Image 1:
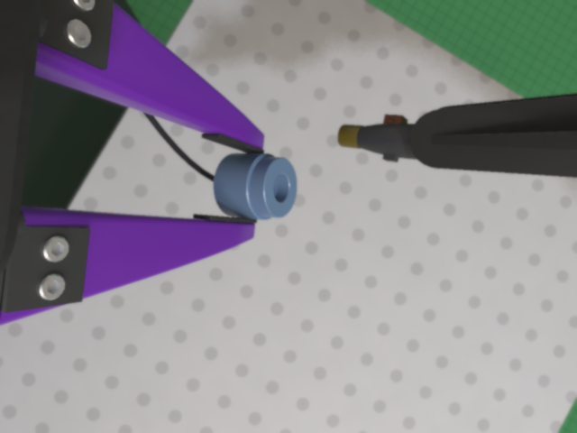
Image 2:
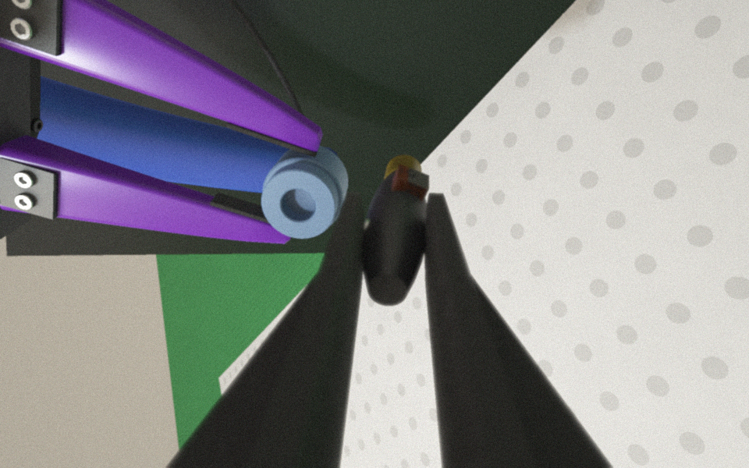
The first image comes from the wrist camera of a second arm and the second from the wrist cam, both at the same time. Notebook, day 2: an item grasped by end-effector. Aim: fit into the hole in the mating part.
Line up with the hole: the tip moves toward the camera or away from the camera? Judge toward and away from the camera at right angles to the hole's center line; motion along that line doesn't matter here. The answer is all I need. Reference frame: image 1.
toward
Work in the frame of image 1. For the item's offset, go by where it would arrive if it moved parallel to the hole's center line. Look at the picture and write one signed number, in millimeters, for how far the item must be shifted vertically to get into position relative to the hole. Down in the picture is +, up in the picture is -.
+21.4 mm
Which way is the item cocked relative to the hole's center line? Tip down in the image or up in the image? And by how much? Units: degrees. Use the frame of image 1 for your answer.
up, 6°
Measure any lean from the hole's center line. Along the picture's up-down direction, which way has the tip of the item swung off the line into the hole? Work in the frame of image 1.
Upward
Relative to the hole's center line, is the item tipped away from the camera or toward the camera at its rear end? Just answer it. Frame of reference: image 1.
toward
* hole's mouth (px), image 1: (282, 187)
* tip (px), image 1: (342, 135)
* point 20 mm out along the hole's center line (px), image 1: (328, 190)
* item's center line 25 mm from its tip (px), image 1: (399, 140)
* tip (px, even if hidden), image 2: (404, 171)
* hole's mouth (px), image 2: (298, 205)
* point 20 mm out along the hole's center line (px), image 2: (283, 234)
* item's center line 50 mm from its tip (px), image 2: (387, 287)
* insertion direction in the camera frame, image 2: [0.05, -0.45, 0.89]
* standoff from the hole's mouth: 11.5 mm
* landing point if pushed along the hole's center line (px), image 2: (403, 158)
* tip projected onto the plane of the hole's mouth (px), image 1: (318, 136)
